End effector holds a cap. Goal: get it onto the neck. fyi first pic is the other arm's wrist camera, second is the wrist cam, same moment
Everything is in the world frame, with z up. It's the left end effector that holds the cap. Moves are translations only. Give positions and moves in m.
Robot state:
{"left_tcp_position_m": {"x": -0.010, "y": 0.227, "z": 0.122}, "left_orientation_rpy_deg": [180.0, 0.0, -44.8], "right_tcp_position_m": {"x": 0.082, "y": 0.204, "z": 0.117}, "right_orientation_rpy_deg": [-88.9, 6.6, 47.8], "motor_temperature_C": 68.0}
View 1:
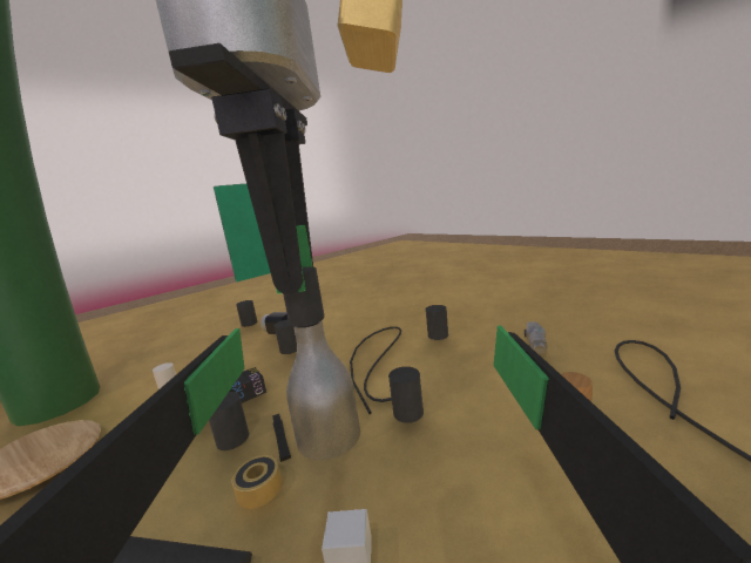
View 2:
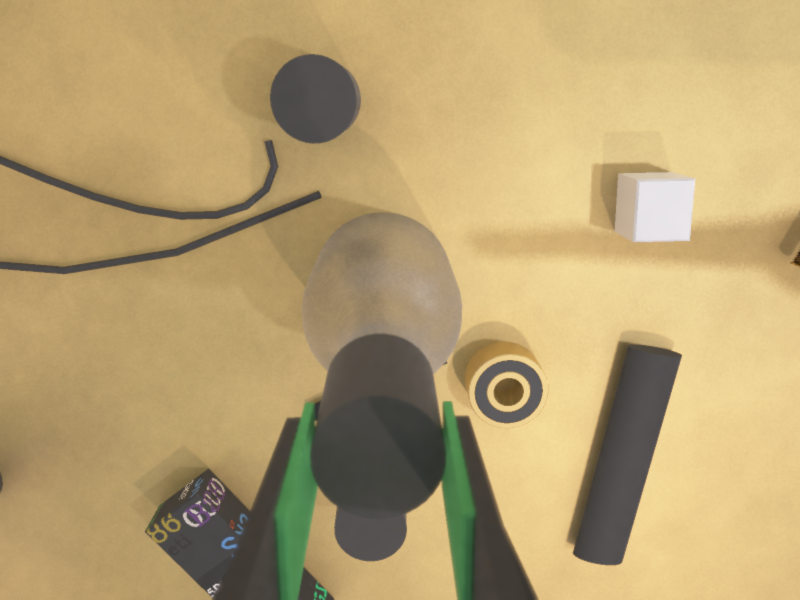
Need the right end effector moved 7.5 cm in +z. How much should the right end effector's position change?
{"x": 0.000, "y": 0.000, "z": 0.075}
